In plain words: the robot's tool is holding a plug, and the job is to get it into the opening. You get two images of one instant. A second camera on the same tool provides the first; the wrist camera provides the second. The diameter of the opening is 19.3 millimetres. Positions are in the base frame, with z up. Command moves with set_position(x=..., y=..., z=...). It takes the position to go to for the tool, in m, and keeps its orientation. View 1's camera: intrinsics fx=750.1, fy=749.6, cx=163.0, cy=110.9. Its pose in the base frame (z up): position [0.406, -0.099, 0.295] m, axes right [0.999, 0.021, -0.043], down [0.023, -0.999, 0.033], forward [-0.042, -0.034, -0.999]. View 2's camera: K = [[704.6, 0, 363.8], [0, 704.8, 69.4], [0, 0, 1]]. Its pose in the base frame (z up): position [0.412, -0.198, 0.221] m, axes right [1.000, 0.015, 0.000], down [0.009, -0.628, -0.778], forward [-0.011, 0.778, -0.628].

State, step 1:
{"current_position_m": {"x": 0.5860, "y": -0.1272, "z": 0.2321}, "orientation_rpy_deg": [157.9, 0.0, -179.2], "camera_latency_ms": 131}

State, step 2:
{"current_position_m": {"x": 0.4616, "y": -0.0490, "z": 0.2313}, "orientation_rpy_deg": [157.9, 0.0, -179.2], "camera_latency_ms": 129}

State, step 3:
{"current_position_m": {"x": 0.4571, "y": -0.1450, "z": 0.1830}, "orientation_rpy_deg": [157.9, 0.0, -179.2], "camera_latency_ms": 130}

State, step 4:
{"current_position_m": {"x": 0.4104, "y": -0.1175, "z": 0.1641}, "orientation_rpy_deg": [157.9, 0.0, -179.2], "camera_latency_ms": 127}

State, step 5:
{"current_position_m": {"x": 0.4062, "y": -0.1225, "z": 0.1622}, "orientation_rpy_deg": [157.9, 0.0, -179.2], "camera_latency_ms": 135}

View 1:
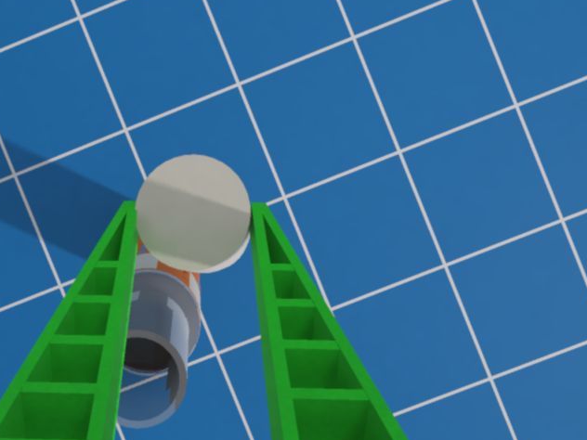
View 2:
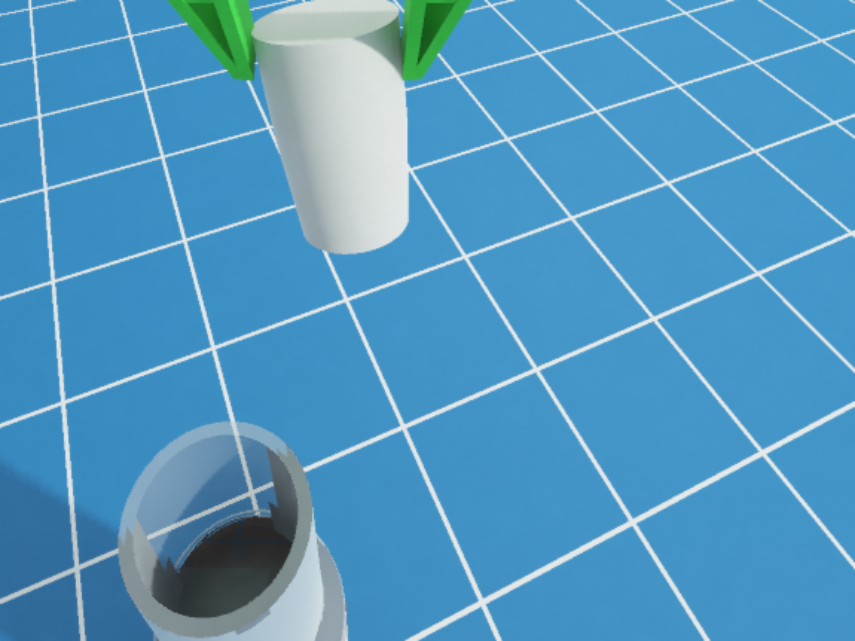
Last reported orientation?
[157.9, 0.0, -179.2]
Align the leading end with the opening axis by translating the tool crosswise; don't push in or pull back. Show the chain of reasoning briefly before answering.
Now at {"x": 0.4062, "y": -0.1225, "z": 0.1622}
Move by {"x": -0.0157, "y": -0.0362, "z": 0.0000}
x: 0.4062 - 0.0157 = 0.3905
y: -0.1225 - 0.0362 = -0.1587
z: 0.1622 + 0.0000 = 0.1622
Answer: set_position(x=0.3905, y=-0.1587, z=0.1622)
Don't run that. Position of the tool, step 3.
{"x": 0.4571, "y": -0.1450, "z": 0.1830}
